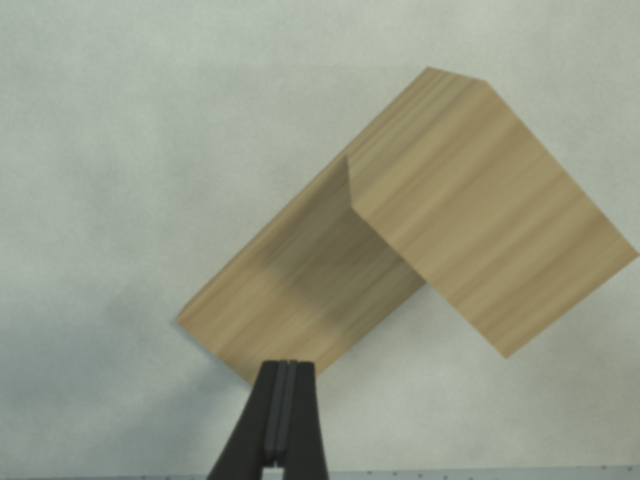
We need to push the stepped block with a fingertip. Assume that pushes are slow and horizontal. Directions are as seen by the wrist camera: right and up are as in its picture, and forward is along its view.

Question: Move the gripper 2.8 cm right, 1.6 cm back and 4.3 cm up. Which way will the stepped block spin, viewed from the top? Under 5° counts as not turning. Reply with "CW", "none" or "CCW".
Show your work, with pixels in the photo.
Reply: The push goes from [288, 367] to [408, 191].
In the photo, it goes mostly up.
The center of mass is at [409, 220]. Projected to the push's height, it's at [421, 252].
The push's line passes left of the center of mass.
Pushing up, left of the center of mass, turns it clockwise.
Answer: CW

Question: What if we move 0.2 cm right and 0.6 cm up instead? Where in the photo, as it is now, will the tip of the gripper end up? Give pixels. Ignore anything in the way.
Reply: [294, 343]

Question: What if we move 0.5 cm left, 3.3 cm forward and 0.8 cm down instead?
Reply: [278, 370]
